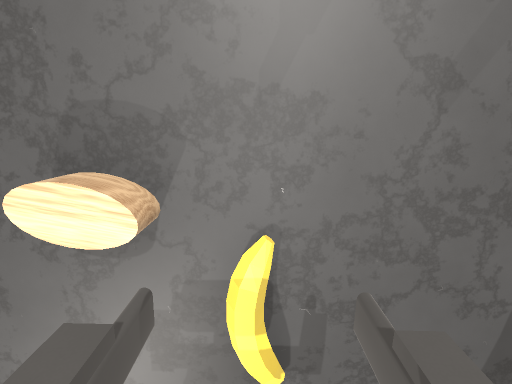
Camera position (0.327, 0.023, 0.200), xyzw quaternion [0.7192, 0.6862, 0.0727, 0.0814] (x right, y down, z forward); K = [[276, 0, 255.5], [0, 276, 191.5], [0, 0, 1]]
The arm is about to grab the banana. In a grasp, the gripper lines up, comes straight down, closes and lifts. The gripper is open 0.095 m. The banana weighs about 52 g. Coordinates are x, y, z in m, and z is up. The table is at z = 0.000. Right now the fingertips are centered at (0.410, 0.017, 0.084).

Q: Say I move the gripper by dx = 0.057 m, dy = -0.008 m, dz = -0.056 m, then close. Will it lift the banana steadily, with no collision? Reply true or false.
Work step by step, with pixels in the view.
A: Open fingertips: (181, 329) and (313, 332)
Their height above the table: 0.028 m
Way in: clear.
Between the pads: nothing. They close 0.003 m short of it.
Answer: false
